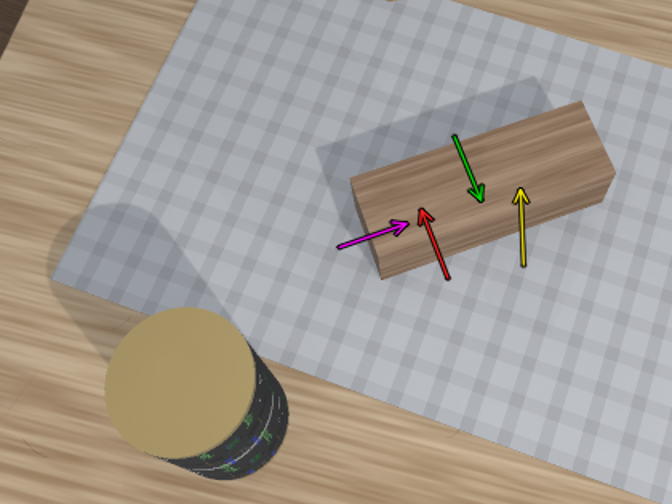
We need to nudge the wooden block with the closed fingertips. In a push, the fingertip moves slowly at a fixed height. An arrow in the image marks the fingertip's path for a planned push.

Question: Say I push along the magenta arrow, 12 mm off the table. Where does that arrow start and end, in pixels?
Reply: From (338, 247) to (406, 224)

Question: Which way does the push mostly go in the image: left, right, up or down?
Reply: right

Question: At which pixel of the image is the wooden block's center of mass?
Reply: (480, 190)

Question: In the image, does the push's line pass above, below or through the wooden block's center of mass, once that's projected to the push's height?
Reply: Through it

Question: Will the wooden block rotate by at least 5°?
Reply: No.
